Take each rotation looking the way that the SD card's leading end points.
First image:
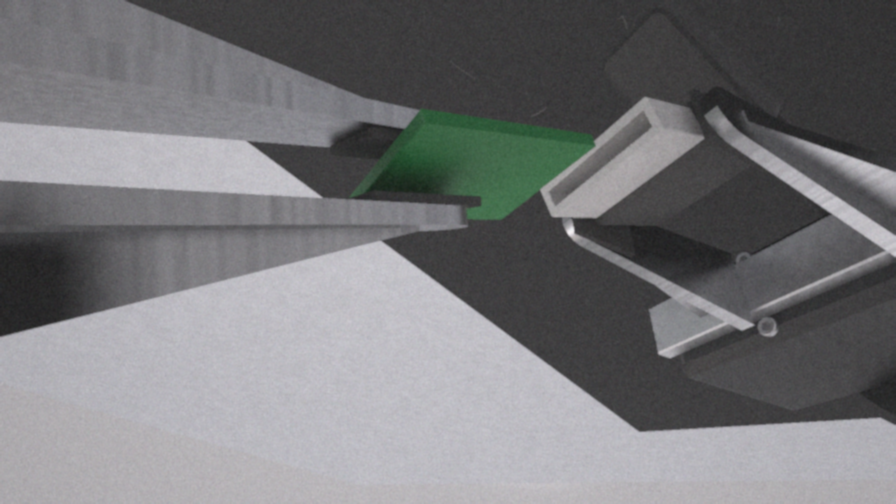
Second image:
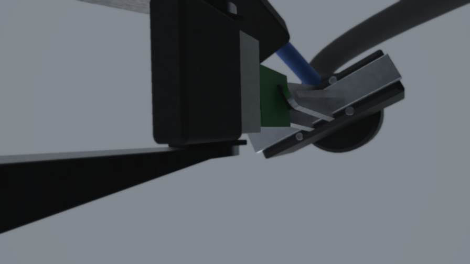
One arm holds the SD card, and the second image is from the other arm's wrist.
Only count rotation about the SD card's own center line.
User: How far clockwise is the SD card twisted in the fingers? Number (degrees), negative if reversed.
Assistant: -22.4
